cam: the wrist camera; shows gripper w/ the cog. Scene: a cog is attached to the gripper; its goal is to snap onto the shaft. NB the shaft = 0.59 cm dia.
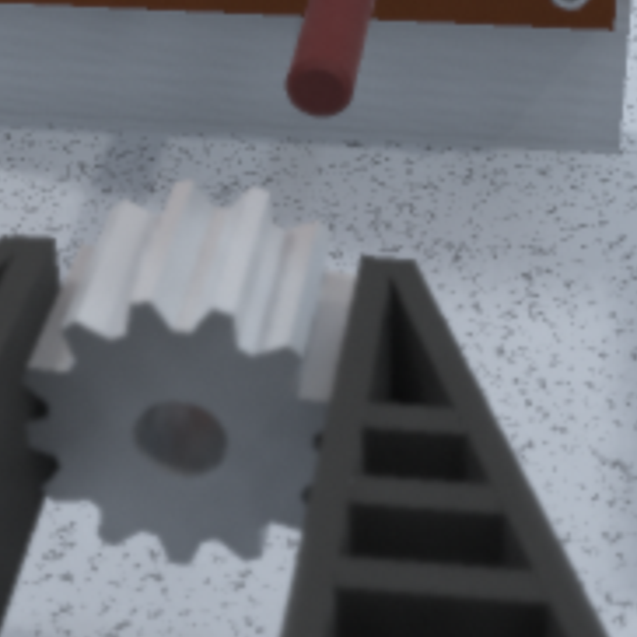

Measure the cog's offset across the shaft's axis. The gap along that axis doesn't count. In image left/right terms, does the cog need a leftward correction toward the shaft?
No
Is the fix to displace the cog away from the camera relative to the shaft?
No
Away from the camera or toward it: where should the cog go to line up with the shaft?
Toward it
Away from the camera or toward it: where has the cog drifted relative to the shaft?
Away from it
